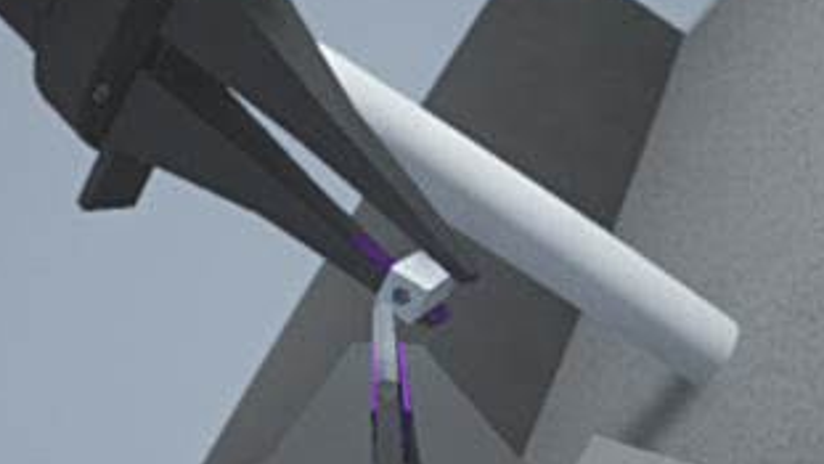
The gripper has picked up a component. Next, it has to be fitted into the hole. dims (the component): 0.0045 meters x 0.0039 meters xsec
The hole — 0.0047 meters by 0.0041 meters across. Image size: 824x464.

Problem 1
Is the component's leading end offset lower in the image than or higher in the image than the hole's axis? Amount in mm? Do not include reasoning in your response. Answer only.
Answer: Lower, 1.2 mm
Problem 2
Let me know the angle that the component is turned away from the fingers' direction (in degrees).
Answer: 0°
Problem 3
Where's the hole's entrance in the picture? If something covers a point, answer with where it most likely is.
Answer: [401, 296]
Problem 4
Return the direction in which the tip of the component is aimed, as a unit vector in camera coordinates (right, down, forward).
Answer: [0.00, -0.34, 0.94]
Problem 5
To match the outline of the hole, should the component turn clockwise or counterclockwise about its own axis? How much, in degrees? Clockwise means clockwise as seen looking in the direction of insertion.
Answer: Unclear from this view: probably between 9° clockwise and 24° counterclockwise. I'd look again from closer, or from another side.
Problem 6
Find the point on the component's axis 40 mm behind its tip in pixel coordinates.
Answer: [386, 376]
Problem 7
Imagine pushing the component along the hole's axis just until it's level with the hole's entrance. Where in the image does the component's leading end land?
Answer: [398, 301]
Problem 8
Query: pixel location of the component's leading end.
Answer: [382, 311]
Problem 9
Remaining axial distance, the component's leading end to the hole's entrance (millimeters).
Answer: 9.6 mm
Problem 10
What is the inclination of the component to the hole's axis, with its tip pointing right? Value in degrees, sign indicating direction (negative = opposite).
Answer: -21
